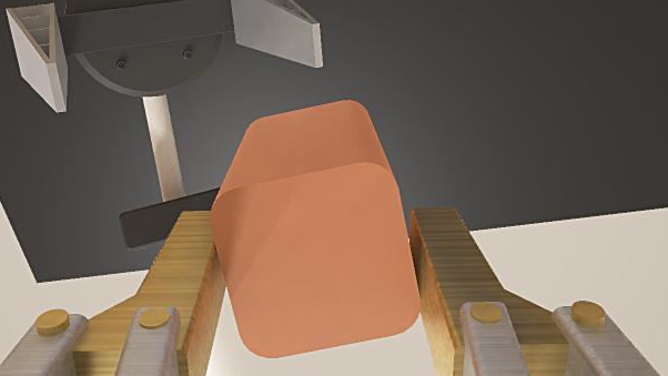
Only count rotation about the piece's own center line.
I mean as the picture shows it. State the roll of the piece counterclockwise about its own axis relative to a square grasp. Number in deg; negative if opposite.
+11
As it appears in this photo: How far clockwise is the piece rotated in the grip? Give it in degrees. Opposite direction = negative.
-11
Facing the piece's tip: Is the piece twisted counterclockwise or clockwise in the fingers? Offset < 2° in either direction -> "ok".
Clockwise
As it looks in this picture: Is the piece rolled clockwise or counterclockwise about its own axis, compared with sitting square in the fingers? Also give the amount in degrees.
11° counterclockwise
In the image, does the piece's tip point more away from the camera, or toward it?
Away
